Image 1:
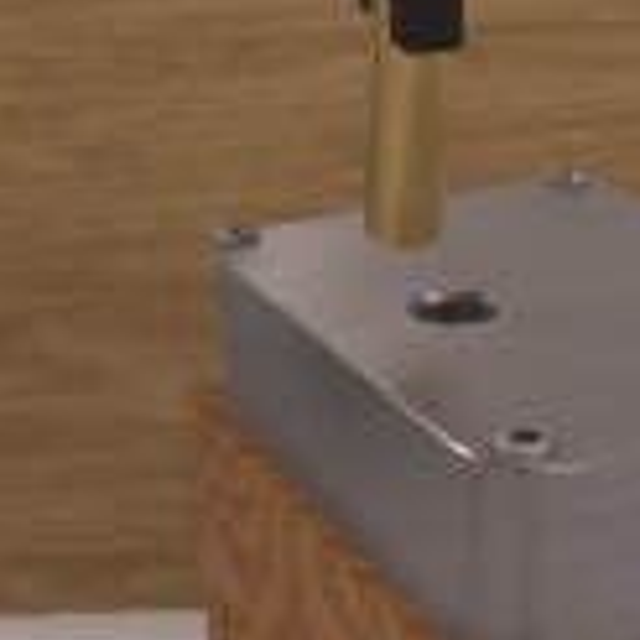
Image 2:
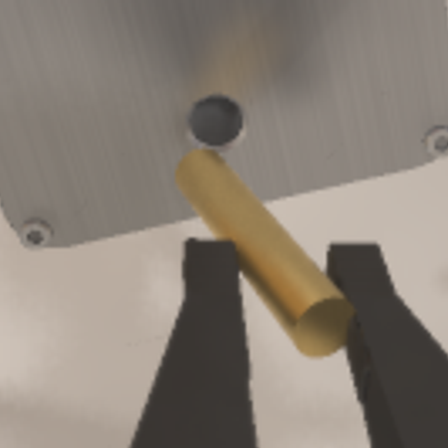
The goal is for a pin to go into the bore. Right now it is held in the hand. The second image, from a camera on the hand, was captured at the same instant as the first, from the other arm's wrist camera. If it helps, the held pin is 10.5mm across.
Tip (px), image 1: (404, 227)
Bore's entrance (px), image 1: (454, 307)
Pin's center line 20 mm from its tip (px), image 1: (410, 96)
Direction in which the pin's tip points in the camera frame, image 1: [0.00, 0.83, 0.56]
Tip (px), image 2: (200, 173)
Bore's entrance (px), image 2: (216, 123)
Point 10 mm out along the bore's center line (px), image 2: (219, 145)
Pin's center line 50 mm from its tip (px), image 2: (315, 315)
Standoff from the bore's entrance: 10.6 mm
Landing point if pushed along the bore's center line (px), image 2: (198, 149)
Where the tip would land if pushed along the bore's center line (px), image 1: (407, 302)

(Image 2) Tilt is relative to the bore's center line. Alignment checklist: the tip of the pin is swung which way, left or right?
left

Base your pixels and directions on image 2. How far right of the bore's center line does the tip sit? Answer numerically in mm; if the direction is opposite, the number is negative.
-4.2

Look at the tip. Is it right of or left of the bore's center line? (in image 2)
Left

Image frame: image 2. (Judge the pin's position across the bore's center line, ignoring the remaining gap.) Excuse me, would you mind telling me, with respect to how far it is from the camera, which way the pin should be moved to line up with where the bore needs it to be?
Nearer the camera

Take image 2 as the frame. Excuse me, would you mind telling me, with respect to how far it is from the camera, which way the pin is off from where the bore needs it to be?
Too far from the camera

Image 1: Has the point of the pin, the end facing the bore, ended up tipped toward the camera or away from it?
Away from it
